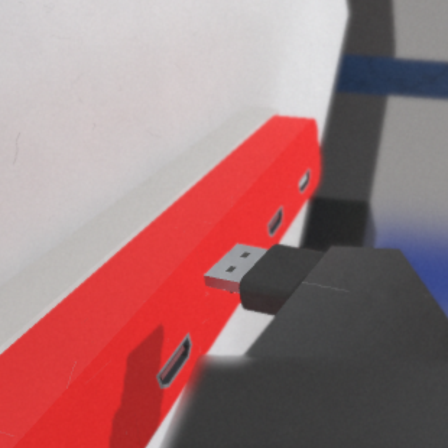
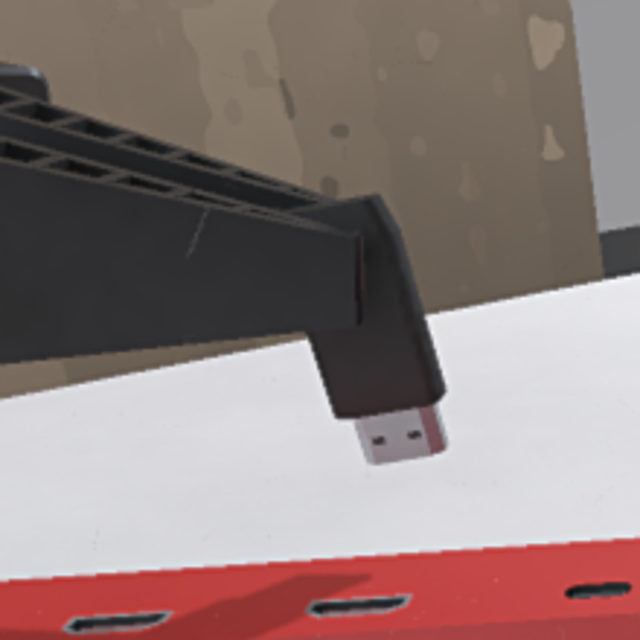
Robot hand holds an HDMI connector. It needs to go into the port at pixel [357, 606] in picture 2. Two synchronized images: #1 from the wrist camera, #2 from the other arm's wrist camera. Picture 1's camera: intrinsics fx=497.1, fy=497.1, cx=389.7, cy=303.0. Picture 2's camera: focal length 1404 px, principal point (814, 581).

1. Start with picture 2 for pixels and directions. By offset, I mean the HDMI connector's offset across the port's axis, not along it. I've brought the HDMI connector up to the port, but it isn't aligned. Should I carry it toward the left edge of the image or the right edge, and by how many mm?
The left edge, 12.2 mm
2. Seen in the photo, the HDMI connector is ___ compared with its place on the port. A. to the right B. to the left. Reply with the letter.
A
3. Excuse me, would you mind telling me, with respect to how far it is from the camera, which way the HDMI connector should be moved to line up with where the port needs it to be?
Nearer the camera
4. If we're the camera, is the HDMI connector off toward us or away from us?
away from us
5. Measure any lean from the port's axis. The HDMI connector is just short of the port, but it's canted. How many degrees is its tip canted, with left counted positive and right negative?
-6°
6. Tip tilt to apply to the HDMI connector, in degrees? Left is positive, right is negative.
+6°
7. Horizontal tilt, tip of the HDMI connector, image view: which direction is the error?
Right
